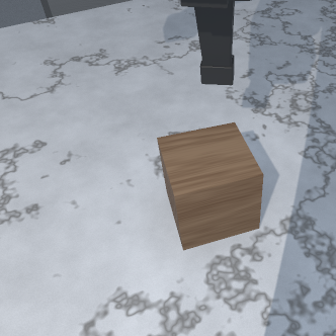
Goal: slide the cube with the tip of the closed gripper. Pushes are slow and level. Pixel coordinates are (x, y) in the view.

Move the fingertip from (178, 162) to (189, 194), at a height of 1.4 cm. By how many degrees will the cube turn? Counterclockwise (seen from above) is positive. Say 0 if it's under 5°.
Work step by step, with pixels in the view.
In the view, it goes mostly down.
The center of mass is at (209, 184). Projected to the push's height, it's at (210, 199).
The push's line passes left of the center of mass.
Pushing down, left of the center of mass, turns it counterclockwise.
Answer: 25
